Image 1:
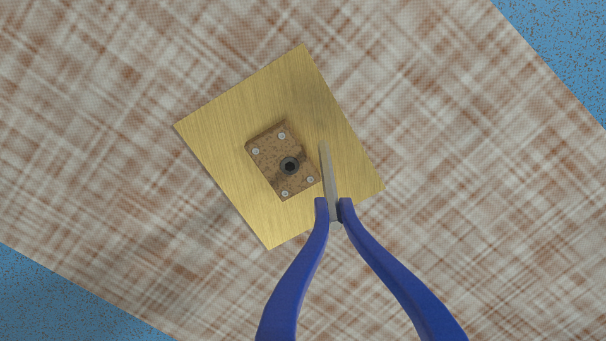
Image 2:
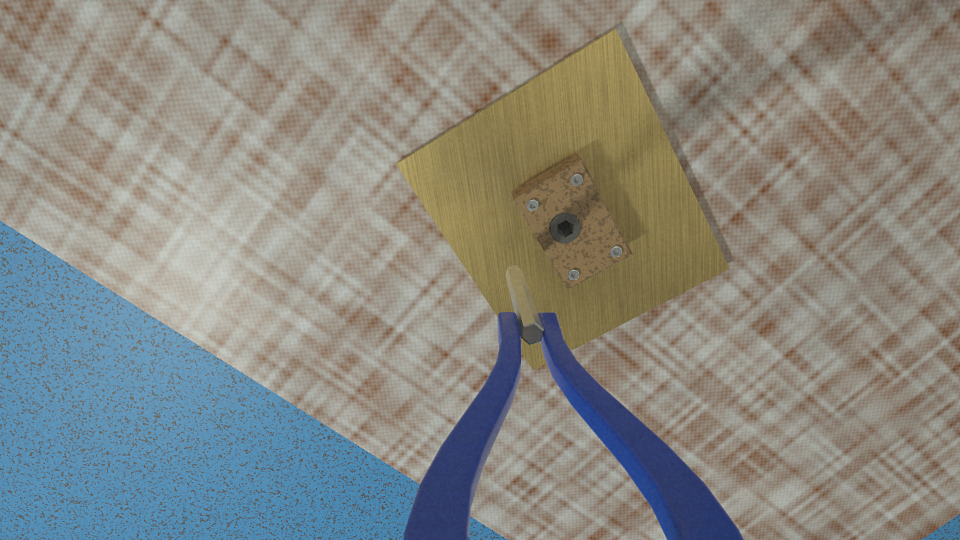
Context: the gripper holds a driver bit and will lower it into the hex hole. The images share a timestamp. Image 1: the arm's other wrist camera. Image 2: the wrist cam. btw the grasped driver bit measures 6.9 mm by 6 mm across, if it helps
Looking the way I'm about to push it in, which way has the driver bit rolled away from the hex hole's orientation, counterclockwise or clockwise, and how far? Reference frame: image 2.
Clockwise, 13.8°.
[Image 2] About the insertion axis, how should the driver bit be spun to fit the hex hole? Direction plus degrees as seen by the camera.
CCW 13.8°
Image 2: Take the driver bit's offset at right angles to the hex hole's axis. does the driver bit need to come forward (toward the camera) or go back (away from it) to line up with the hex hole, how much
forward, 9.4 mm
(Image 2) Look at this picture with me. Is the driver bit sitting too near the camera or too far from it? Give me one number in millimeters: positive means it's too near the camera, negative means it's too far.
-9.4 mm
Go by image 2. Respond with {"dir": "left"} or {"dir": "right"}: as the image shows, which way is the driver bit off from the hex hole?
{"dir": "left"}
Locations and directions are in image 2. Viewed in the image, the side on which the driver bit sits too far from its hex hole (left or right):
Left
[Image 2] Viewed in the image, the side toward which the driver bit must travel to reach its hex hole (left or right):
Right
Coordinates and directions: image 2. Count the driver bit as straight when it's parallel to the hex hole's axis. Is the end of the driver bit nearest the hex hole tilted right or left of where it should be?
left
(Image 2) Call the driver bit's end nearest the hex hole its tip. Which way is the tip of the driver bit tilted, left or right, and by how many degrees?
Left, 2.7 degrees
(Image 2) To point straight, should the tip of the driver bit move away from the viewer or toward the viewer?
toward
